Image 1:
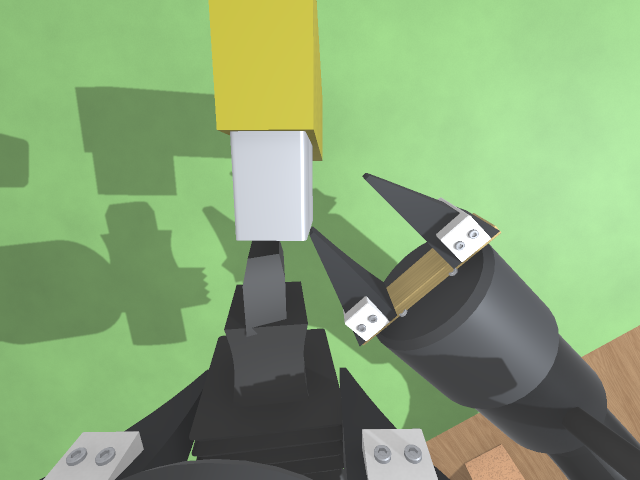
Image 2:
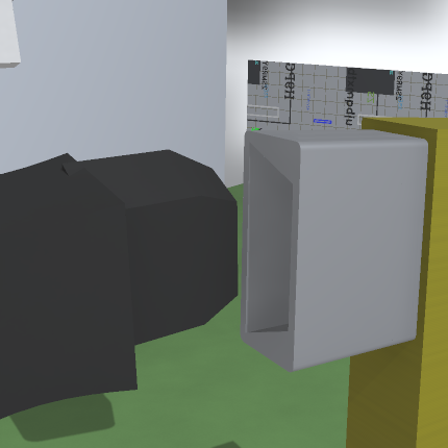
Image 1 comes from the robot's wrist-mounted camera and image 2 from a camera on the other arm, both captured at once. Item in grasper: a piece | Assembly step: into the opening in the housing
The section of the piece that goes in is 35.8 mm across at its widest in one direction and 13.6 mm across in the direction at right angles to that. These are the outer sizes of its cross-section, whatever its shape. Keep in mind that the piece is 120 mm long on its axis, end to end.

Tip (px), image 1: (264, 245)
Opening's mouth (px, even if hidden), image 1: (281, 228)
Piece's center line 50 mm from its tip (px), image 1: (271, 358)
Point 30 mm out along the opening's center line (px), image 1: (283, 304)
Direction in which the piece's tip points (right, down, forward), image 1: [0.00, -0.95, -0.30]
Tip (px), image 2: (225, 240)
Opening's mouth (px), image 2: (268, 249)
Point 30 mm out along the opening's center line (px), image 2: (110, 269)
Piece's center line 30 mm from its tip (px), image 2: (61, 277)
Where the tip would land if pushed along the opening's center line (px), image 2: (253, 236)
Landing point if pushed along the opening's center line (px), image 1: (264, 228)
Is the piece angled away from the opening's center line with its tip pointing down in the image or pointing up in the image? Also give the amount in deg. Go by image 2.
Up, 6°
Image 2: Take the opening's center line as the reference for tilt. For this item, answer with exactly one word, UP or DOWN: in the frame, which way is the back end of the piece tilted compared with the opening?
DOWN
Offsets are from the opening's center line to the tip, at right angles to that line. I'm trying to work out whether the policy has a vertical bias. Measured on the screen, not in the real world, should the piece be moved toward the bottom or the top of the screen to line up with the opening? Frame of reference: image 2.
Bottom
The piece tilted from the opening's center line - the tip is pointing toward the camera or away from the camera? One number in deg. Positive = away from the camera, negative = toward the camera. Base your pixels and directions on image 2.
-2
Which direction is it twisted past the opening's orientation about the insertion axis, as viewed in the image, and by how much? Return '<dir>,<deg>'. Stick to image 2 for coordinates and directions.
clockwise,9
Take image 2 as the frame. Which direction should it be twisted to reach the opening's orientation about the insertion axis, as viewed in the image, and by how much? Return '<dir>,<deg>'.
counterclockwise,9
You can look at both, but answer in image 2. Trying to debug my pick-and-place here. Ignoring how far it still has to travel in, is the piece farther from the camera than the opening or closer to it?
Farther
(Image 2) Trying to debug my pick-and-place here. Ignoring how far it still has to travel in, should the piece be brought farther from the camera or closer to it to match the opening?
Closer
